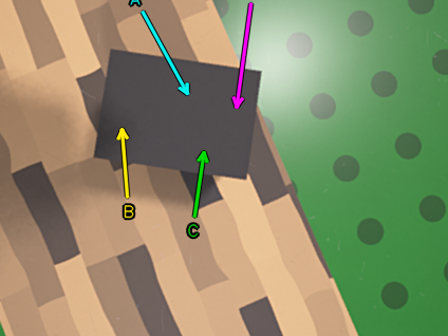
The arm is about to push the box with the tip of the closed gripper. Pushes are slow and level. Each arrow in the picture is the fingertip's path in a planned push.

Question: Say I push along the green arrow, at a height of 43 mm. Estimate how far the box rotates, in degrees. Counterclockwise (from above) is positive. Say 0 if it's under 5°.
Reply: 10
